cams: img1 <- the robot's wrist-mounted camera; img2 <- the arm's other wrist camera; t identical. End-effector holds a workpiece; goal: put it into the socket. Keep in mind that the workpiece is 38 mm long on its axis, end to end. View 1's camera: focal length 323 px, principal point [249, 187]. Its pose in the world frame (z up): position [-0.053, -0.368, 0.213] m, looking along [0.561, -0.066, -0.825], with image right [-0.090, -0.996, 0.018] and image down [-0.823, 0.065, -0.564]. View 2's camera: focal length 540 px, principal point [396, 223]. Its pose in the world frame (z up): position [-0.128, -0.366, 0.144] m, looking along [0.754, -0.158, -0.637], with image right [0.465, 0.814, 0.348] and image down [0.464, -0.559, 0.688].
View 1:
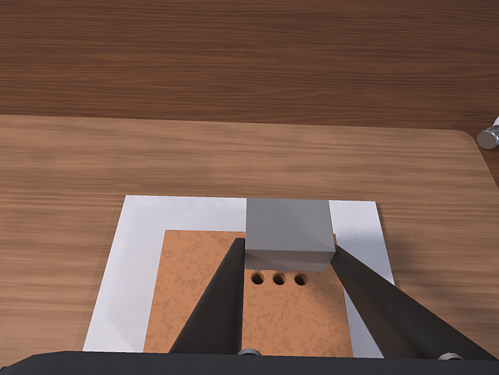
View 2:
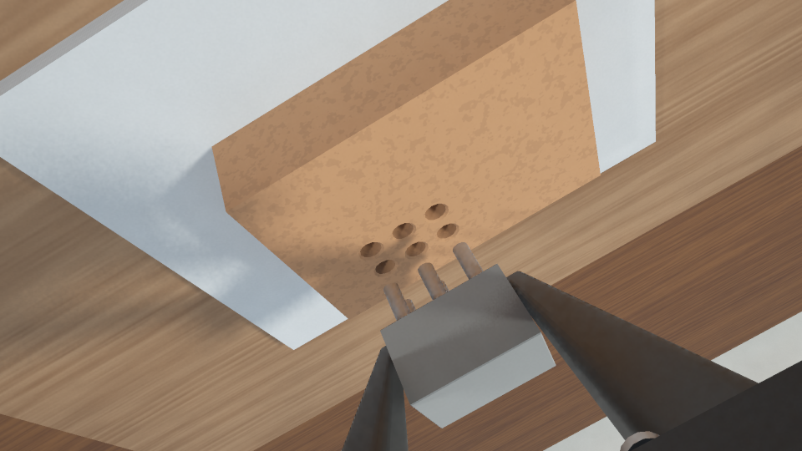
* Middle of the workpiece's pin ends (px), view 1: [280, 257]
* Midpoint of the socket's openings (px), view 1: [279, 267]
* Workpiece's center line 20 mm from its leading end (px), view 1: [284, 241]
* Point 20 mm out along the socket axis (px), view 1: [282, 253]
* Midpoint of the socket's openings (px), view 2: [410, 241]
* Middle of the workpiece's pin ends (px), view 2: [431, 276]
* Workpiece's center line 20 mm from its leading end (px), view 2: [458, 329]
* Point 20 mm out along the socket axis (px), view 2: [434, 288]
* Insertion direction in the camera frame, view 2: [-0.35, -0.69, 0.64]
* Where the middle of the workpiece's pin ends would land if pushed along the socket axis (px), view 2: [412, 239]
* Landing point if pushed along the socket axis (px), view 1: [277, 268]
